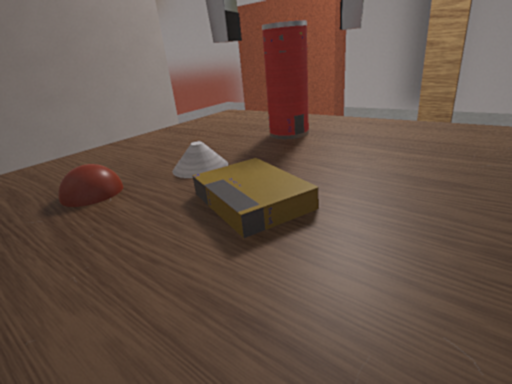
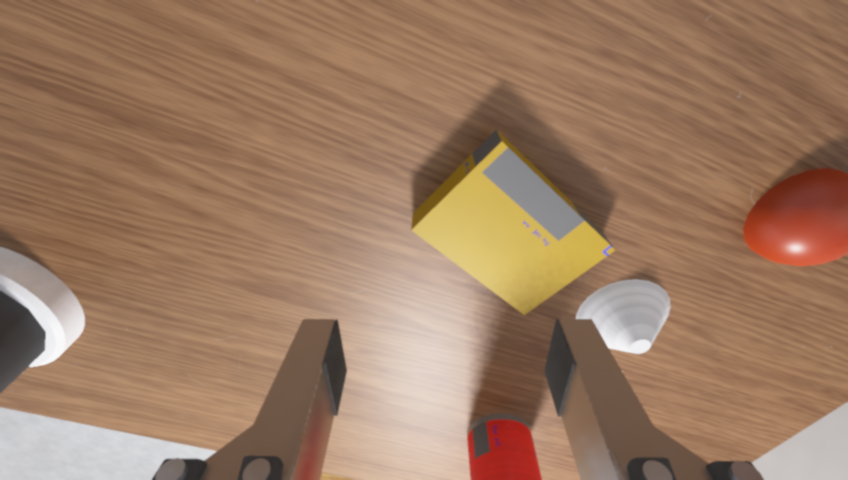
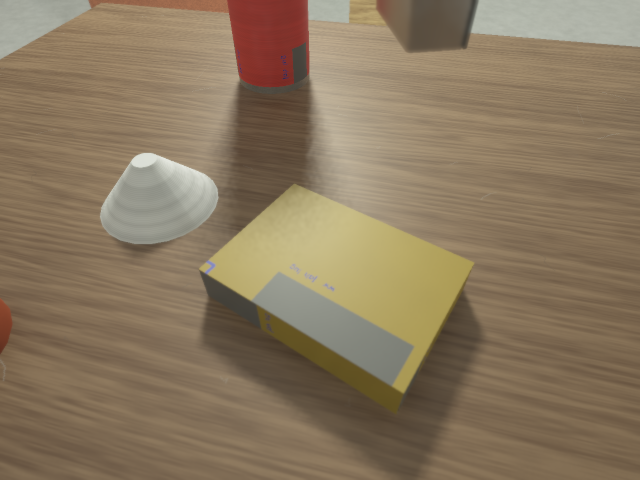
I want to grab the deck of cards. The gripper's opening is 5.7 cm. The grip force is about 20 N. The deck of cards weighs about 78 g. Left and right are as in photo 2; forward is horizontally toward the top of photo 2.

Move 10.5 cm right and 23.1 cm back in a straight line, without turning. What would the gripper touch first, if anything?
The can
